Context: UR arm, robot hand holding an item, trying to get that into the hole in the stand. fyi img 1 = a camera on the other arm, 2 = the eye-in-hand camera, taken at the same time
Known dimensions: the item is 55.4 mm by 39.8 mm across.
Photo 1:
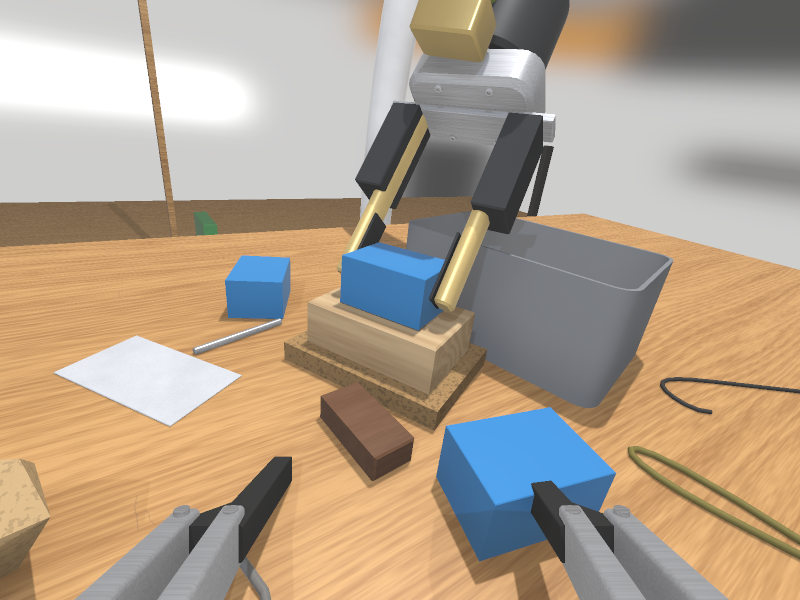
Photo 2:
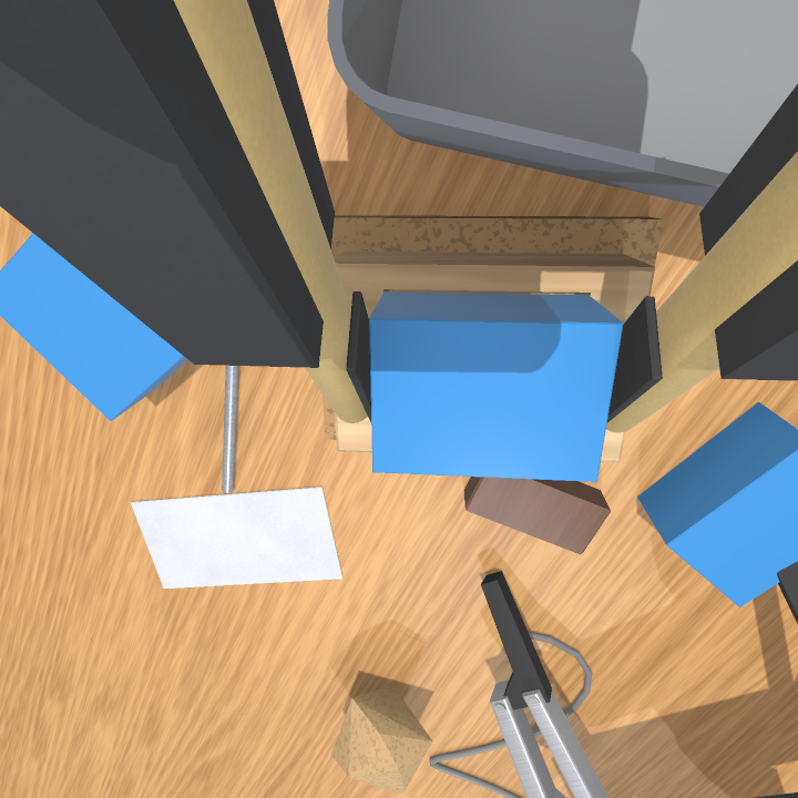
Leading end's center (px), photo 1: (394, 305)
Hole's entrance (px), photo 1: (395, 305)
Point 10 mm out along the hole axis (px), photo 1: (396, 290)
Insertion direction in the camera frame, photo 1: [-0.10, 0.91, 0.41]
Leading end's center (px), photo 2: (480, 362)
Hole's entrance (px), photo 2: (481, 361)
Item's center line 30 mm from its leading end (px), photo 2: (488, 402)
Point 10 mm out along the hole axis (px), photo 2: (483, 373)
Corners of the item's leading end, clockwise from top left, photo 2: (384, 291), (588, 294), (570, 428), (385, 421)
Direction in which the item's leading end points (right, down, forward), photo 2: [0.09, -0.38, 0.92]
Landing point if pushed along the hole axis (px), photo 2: (480, 362)
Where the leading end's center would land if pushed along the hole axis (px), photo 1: (394, 305)
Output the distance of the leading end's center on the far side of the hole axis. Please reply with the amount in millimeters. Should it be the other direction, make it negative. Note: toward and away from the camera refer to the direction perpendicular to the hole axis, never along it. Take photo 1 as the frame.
-0.2
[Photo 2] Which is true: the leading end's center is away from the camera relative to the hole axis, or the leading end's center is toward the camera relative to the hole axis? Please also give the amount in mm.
Away, 0.2 mm
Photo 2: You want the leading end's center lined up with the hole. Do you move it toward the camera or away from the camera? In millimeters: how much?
Toward, 0.2 mm
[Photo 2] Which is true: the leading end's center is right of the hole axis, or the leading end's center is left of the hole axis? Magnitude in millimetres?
Left, 0.2 mm
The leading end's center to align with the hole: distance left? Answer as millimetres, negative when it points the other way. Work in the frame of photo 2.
-0.2
